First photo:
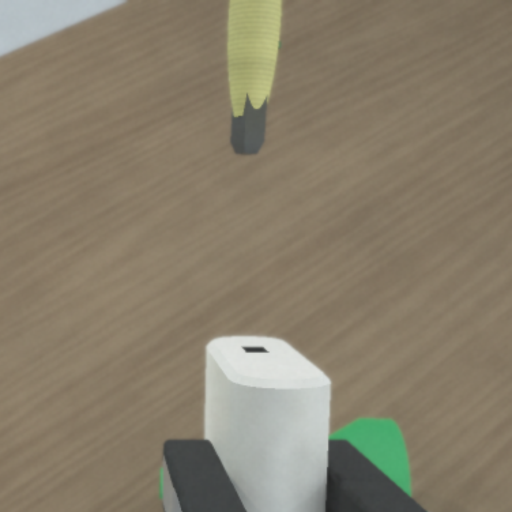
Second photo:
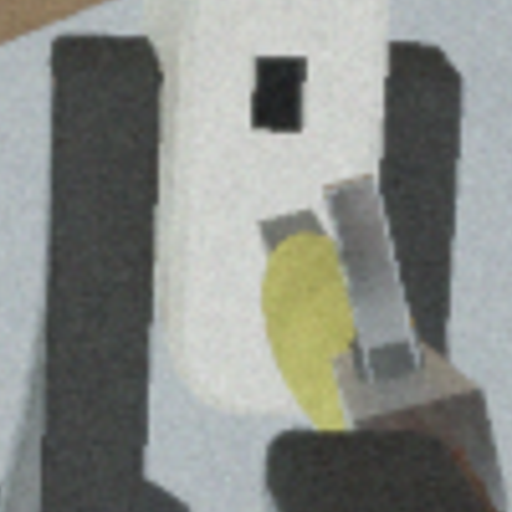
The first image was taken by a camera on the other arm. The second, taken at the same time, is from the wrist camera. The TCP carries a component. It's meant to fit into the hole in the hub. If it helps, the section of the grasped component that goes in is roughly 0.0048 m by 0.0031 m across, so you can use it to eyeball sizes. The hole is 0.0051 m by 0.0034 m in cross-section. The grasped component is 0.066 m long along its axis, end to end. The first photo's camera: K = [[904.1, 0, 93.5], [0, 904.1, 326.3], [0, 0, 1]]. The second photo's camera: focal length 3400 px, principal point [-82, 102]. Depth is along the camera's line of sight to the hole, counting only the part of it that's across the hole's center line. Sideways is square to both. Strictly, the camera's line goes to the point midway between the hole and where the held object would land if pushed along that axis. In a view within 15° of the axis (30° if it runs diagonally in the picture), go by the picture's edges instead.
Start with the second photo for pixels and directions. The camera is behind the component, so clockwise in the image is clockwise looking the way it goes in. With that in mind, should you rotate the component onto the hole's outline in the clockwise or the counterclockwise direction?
Rotate it in the clockwise direction.
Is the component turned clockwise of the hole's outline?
No.
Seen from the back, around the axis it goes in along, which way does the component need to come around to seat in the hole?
Clockwise
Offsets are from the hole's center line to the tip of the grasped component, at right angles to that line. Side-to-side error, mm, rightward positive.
-3 mm
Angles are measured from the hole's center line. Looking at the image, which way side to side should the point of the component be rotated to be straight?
Right
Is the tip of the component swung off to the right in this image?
No.
